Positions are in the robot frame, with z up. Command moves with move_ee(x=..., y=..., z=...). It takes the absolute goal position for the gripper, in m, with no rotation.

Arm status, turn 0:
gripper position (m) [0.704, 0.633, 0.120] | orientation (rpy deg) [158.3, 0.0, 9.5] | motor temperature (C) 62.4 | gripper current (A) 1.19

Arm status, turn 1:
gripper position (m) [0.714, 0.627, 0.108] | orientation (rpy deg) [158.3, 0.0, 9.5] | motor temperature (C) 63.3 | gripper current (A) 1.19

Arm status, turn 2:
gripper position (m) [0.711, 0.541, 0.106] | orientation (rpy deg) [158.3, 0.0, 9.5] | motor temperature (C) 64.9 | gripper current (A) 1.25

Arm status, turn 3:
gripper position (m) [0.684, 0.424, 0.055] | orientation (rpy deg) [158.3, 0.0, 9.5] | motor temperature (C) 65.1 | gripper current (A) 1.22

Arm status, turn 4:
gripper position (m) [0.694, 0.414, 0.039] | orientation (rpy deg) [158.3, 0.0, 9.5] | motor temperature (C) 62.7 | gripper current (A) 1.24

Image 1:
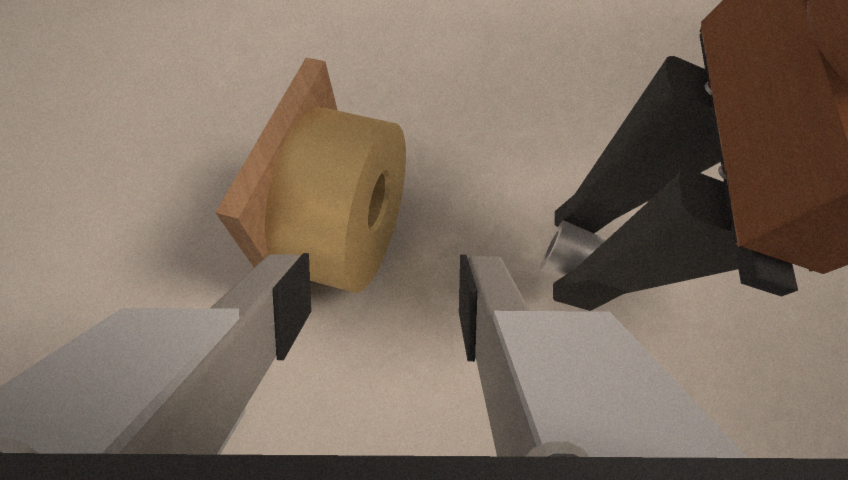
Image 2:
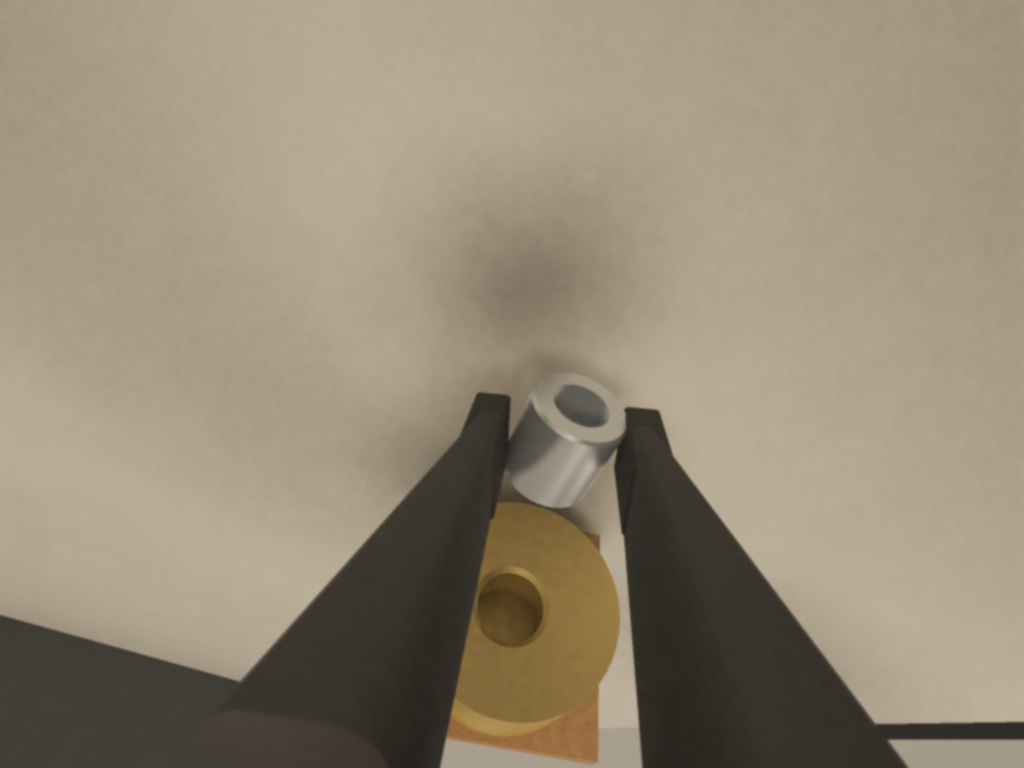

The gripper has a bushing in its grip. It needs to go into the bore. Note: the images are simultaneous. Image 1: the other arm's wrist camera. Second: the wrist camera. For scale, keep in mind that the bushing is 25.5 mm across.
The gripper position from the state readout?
[0.694, 0.414, 0.039]
